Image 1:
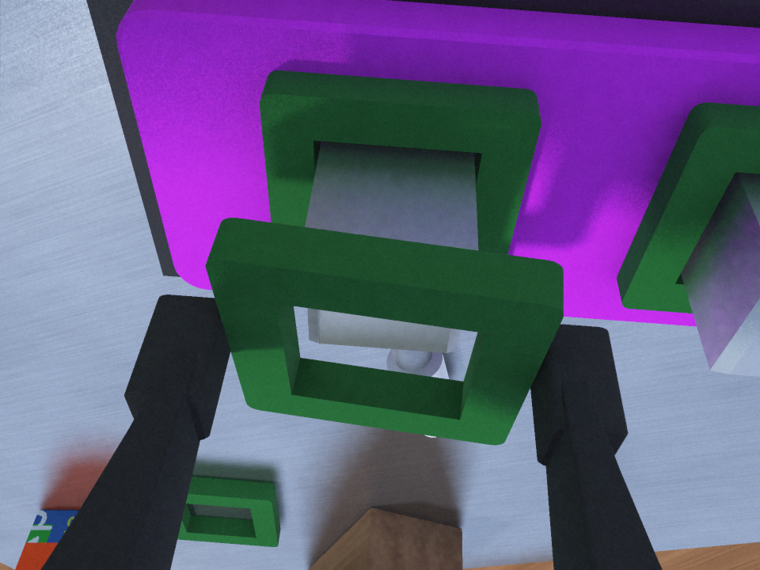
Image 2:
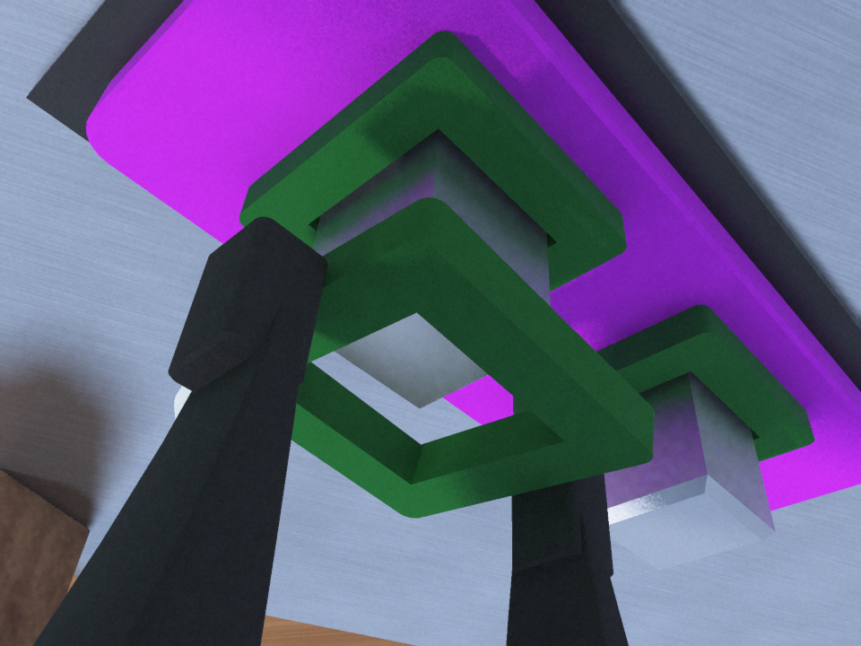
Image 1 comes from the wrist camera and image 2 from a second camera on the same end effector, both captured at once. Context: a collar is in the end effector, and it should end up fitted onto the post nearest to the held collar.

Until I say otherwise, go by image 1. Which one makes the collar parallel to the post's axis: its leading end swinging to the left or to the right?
Left
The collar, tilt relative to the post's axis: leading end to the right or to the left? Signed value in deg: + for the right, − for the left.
5
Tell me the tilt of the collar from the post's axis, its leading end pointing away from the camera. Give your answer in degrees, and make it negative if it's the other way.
-7
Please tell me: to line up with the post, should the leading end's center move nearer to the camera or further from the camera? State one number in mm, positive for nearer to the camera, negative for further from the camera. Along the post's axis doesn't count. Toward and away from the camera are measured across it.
-1
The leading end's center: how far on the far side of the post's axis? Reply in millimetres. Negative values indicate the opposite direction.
-1
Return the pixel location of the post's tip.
(385, 307)
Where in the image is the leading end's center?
(384, 327)
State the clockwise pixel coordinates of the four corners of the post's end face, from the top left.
(315, 255), (463, 266), (446, 353), (318, 343)
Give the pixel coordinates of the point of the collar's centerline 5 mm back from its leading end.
(379, 356)
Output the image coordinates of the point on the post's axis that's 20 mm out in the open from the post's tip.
(377, 419)
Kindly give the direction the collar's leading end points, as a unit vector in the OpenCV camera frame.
[0.14, -0.81, 0.56]
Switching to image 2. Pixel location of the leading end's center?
(424, 368)
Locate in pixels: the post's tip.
(422, 344)
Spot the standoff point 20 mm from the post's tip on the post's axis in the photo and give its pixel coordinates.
(411, 471)
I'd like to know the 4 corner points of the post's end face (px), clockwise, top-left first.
(312, 336), (426, 266), (532, 352), (419, 408)
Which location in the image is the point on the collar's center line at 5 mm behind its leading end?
(416, 398)
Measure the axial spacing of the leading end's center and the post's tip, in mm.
5 mm
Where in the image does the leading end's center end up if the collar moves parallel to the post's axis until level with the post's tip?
(427, 342)
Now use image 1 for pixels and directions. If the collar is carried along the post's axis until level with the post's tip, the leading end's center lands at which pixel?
(386, 304)
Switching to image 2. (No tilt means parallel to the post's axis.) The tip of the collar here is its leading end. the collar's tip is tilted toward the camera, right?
yes
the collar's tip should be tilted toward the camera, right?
no
